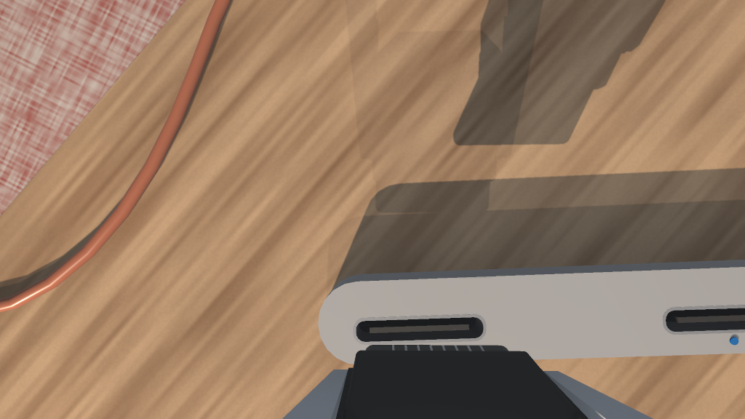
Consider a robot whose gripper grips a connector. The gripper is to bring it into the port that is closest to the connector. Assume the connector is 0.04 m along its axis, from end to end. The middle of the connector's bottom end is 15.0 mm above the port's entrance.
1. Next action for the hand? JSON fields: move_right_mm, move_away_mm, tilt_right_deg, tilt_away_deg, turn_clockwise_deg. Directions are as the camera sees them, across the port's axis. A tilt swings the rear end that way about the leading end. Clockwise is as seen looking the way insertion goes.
{"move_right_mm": -2.1, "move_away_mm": -2.7, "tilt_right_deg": 1, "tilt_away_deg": -3, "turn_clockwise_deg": -2}

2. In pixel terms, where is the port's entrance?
(419, 329)

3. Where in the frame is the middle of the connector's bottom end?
(436, 355)

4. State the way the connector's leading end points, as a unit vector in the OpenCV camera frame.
[0.04, -0.05, 1.00]

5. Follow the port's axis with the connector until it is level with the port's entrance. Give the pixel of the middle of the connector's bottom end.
(430, 337)
